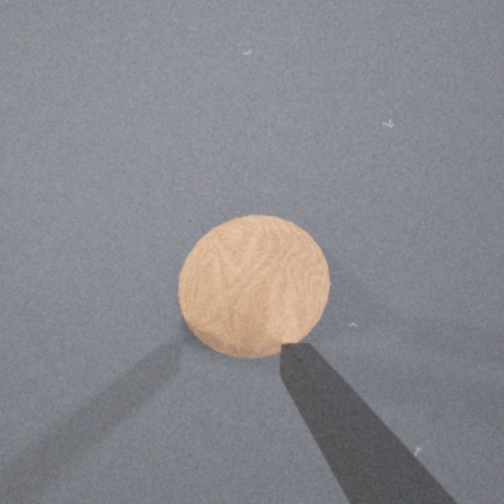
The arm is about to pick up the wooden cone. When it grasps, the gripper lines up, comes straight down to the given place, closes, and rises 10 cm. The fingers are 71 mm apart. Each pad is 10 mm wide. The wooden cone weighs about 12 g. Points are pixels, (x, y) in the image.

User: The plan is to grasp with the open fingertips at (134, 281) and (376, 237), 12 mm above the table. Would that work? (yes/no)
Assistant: no
